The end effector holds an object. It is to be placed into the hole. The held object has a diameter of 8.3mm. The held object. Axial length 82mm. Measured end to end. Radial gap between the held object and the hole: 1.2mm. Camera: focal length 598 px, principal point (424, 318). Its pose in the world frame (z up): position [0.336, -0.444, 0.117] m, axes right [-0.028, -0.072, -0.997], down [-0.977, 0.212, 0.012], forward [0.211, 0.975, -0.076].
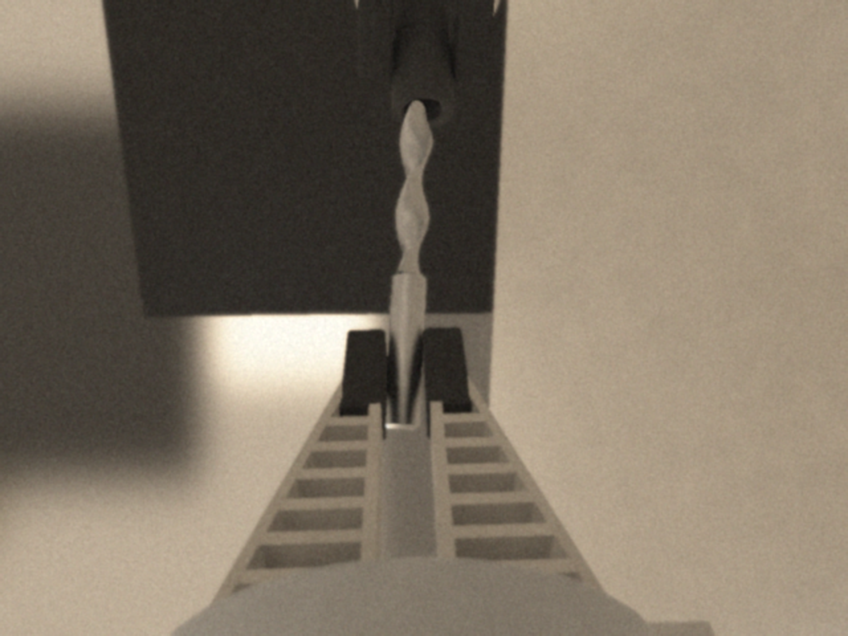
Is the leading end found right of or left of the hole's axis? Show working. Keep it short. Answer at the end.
Leading end at (418, 109), hole at (423, 112)
Gap along the axis ≈ 3.6 mm
Pushed straight in, it lands at (417, 97)
Its miss has a component of 5.0 px left
Scale that way ≈ 3.73 px/mm
Offset = 5.0 / 3.73 = 1.3 mm
=> left
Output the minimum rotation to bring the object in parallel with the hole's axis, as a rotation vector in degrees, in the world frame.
[0, -4, 3]
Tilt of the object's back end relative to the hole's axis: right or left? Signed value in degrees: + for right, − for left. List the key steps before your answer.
Leading end at (418, 109)
50 mm back along its center line: (408, 294)
If it were straight, that would be at (423, 292)
The difference has a component of 15.7 px left
At about 4.15 px/mm, that's 15.7 / 4.15 = 3.8 mm
Its back end leans asin(3.8 / 50) = 4° that way, so its leading end points right
=> -4
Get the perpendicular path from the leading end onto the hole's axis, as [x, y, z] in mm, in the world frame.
[-0.3, 6.3, -1.9]
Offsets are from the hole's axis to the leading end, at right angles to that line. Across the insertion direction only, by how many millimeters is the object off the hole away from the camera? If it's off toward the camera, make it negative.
-6.5 mm
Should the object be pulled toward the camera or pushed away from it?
pushed
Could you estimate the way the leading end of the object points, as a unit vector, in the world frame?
[1.00, 0.00, -0.07]
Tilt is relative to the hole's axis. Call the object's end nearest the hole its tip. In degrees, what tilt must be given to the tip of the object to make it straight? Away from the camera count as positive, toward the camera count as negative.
+2°
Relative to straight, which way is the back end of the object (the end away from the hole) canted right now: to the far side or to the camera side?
Far side
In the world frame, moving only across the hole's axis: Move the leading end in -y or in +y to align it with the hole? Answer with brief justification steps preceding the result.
Move right ≈ 1.3 mm, along [0.00, -0.08, -1.00]
Move away from the camera ≈ 6.5 mm, along [-0.05, 1.00, -0.08]
y: 1.3 × -0.08 + 6.5 × 1.0 = 6.4 mm
=> +y
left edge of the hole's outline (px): (403, 112)
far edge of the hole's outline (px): (423, 123)
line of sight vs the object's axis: 58 degrees
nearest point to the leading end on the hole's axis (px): (423, 123)
